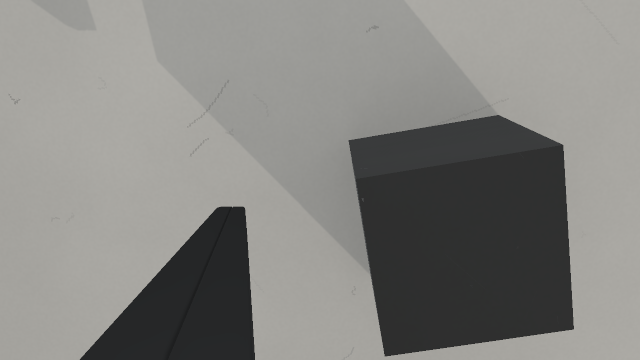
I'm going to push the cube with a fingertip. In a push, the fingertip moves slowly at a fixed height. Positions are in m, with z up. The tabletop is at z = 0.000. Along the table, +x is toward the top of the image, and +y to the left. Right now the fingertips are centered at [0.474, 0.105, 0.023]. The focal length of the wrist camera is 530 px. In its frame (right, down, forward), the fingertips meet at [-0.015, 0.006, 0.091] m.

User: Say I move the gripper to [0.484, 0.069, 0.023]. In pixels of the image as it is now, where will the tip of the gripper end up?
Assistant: [448, 161]

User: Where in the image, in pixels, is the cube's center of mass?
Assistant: [447, 223]

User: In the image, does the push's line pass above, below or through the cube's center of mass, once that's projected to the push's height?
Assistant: Above it

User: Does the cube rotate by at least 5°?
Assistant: Yes
